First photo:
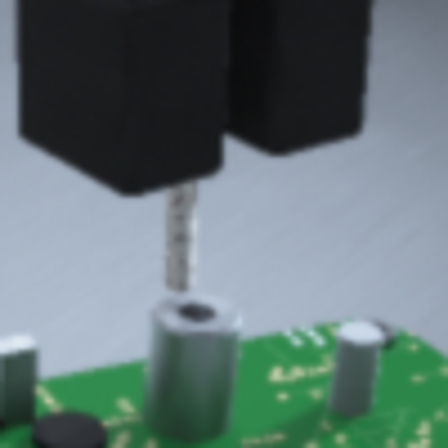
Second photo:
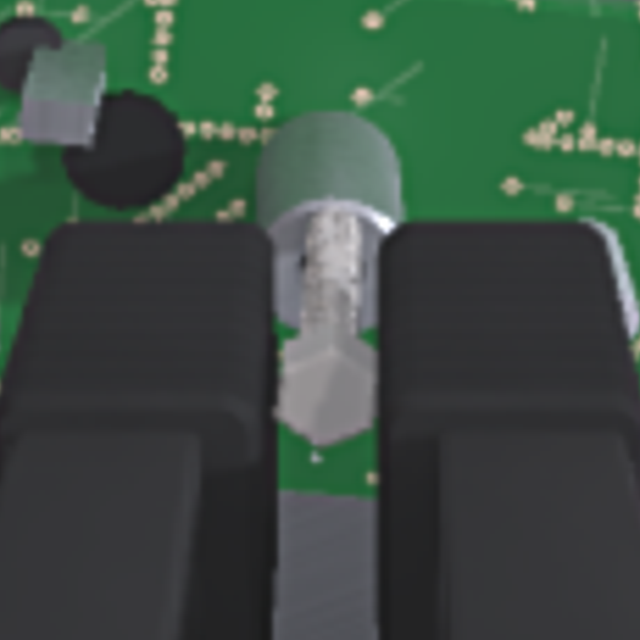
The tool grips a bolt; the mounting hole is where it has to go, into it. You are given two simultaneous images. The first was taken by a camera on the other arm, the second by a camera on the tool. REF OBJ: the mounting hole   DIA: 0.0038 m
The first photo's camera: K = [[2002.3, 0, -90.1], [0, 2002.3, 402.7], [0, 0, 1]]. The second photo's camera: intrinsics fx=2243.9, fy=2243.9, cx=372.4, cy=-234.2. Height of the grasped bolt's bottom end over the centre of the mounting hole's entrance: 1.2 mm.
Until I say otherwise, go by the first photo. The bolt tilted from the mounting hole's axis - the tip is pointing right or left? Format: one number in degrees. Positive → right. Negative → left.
+3
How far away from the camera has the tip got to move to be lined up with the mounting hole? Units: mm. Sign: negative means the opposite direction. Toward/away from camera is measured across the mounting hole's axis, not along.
-2.6
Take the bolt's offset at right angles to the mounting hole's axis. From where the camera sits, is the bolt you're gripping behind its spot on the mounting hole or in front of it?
Behind
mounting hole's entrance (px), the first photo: (196, 312)
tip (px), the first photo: (179, 286)
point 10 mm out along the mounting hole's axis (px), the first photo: (206, 217)
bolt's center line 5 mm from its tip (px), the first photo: (180, 239)
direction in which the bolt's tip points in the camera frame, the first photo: [0.04, 0.87, 0.49]
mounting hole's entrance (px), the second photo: (331, 272)
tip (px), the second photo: (333, 231)
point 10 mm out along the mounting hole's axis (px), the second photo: (334, 368)
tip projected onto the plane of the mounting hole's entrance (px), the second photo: (333, 220)
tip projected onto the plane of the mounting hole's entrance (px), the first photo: (178, 298)
